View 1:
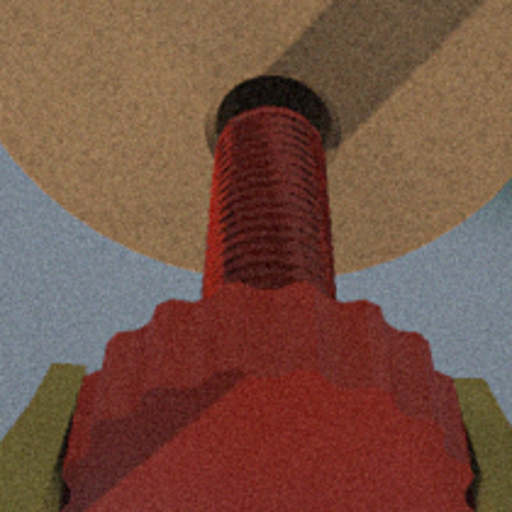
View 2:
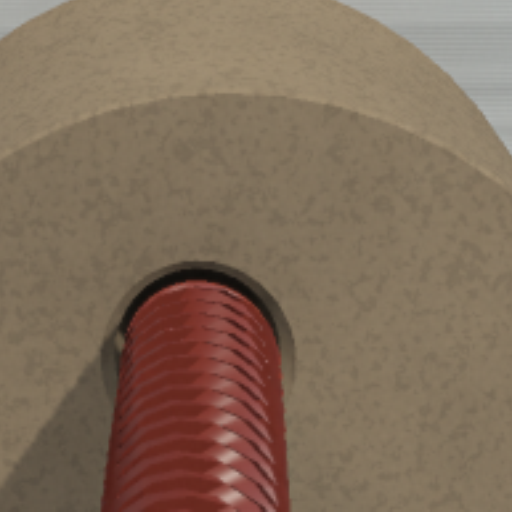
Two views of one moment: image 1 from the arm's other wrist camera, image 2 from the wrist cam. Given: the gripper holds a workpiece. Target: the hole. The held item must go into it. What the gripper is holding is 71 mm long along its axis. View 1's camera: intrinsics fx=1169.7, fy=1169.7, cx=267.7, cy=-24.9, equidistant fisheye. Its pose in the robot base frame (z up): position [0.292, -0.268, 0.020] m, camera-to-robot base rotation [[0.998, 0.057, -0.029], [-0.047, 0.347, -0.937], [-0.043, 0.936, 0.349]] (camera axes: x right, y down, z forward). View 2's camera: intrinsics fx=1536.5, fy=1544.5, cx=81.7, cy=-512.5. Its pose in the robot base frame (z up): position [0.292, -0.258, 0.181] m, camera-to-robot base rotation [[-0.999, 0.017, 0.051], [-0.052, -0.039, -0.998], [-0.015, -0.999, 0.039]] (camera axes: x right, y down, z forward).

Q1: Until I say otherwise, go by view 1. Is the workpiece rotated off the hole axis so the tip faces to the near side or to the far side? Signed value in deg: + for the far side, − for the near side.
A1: 0.8
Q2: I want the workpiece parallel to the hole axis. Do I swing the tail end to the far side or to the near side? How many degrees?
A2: 0.8° to the far side
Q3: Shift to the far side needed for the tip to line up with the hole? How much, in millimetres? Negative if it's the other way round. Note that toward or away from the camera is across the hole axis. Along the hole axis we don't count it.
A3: -1.8
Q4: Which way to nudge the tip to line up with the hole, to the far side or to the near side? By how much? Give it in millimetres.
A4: 1.8 mm to the near side
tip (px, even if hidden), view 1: x=269, y=153
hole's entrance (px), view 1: x=272, y=132
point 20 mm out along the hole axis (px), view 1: x=259, y=203
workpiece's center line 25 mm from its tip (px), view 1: x=269, y=249
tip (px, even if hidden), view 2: x=200, y=358
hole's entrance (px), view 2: x=198, y=360
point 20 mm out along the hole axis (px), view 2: x=213, y=480
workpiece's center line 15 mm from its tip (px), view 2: x=197, y=447
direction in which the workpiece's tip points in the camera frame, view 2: [0.09, 0.03, 1.00]
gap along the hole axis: 3.0 mm
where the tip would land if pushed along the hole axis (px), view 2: x=198, y=342
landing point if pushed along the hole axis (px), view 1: x=271, y=143
